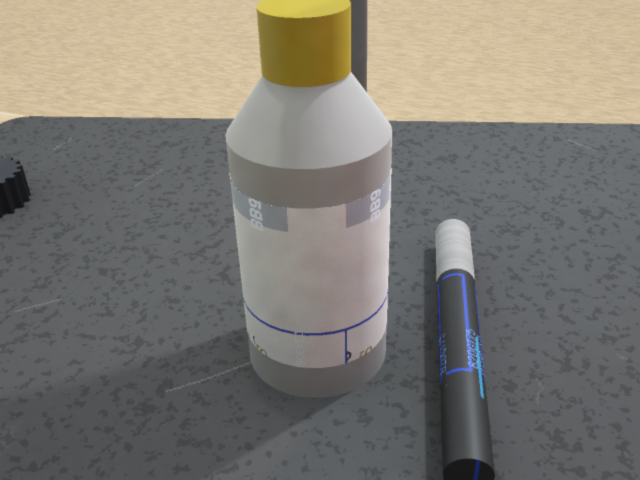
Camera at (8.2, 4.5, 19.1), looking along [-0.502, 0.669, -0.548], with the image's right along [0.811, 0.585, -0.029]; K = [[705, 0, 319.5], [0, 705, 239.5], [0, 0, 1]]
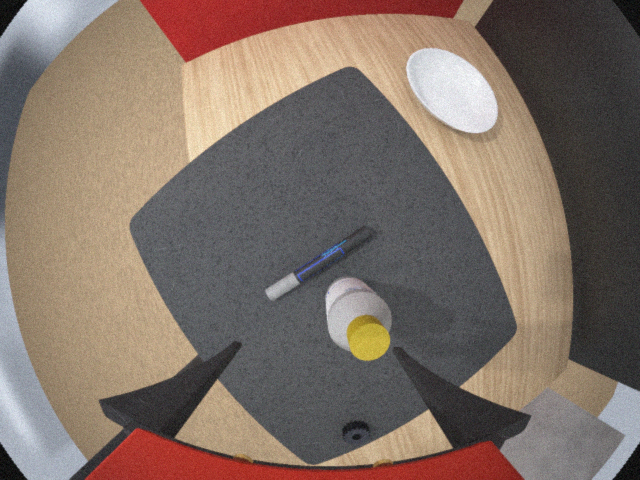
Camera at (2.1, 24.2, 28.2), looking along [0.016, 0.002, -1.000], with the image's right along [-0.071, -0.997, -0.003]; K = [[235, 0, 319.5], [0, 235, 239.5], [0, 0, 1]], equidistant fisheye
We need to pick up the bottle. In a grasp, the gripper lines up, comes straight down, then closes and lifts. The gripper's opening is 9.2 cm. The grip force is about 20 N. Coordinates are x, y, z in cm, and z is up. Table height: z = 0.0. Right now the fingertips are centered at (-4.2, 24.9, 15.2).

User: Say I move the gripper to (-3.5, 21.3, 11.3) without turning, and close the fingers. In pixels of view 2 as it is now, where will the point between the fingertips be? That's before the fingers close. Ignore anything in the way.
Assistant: (364, 315)

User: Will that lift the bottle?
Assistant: No.
